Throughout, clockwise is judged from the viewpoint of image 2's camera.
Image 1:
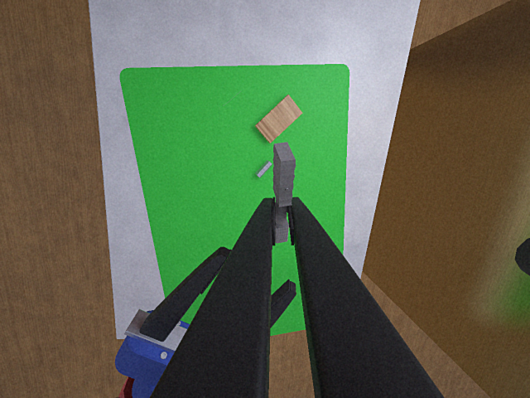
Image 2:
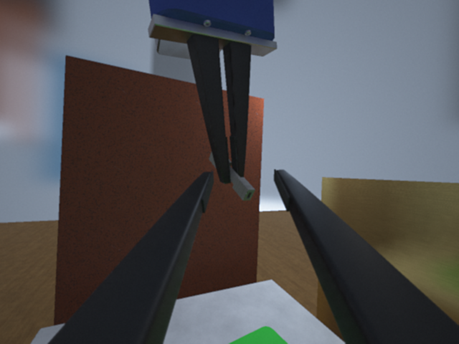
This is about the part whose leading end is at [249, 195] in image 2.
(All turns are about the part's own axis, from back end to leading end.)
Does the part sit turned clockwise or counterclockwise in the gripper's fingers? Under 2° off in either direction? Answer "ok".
clockwise
